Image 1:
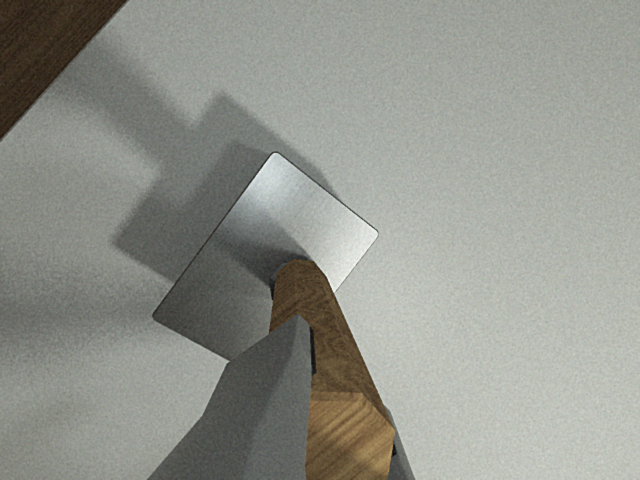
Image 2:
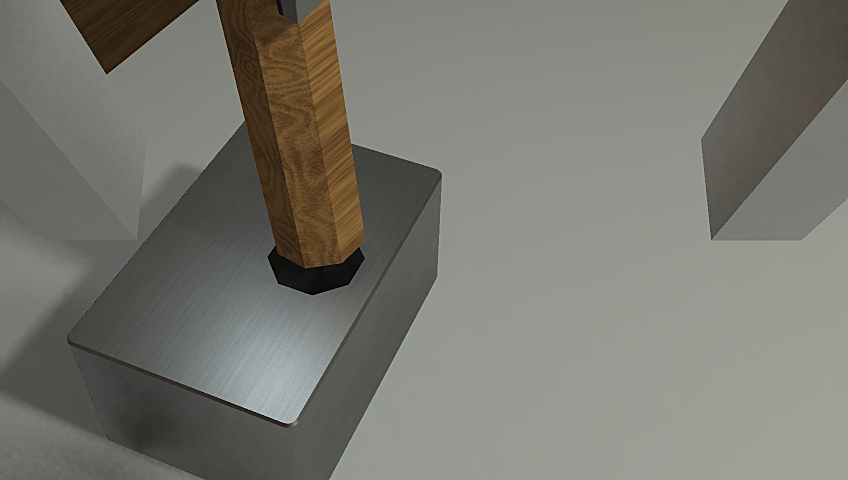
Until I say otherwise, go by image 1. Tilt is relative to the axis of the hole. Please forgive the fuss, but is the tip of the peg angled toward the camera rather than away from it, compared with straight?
No
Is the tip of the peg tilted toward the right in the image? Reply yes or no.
yes
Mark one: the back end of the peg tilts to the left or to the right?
left
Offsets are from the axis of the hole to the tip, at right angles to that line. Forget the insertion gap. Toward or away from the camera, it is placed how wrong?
Too much toward the camera
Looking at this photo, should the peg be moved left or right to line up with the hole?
It should be moved left.
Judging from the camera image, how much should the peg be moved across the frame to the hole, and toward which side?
3.3 mm toward the left
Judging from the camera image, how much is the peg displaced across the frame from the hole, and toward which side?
3.3 mm toward the right
